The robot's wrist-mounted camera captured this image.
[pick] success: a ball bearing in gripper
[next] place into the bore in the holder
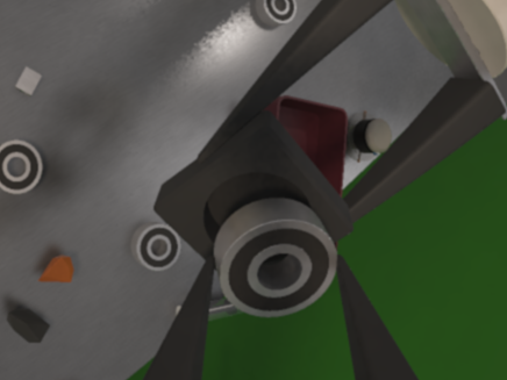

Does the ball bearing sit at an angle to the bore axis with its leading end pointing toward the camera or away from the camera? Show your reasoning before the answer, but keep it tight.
Leading end at [270, 247]
10 mm back along its center line: [276, 262]
If it were straight, that would be at [270, 264]
The difference has a component of 1.2 px toward the camera
At about 2.1 px/mm, that's 1.2 / 2.1 = 0.6 mm
Its back end leans asin(0.6 / 10) = 3° that way, so its leading end points away from the camera
Final answer: Away

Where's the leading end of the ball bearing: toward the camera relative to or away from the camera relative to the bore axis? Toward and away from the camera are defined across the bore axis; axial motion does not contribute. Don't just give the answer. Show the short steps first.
Leading end at [270, 247], bore at [257, 220]
Gap along the axis ≈ 13.9 mm
Pushed straight in, it lands at [270, 227]
Its miss has a component of 6.6 px away from the camera
Scale that way ≈ 2.02 px/mm
Offset = 6.6 / 2.02 = 3.3 mm
Final answer: Away

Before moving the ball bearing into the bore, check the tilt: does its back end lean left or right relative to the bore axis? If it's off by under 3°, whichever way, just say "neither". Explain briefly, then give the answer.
Leading end at [270, 247]
10 mm back along its center line: [276, 262]
If it were straight, that would be at [270, 264]
The difference has a component of 5.4 px right
At about 2.73 px/mm, that's 5.4 / 2.73 = 2.0 mm
Its back end leans asin(2.0 / 10) = 12° that way, so its leading end points left
Final answer: Right

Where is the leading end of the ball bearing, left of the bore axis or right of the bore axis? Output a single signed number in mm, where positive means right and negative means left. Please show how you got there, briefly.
Leading end at [270, 247], bore at [257, 220]
Gap along the axis ≈ 13.9 mm
Pushed straight in, it lands at [270, 227]
Its miss has a component of 12.3 px right
Scale that way ≈ 2.46 px/mm
Offset = 12.3 / 2.46 = 5.0 mm
Final answer: 5.0

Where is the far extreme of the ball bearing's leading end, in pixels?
[270, 291]

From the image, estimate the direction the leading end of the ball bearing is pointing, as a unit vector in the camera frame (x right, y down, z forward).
[-0.22, -0.36, 0.91]

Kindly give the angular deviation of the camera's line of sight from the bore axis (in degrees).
34°

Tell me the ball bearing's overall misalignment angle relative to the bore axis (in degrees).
12°
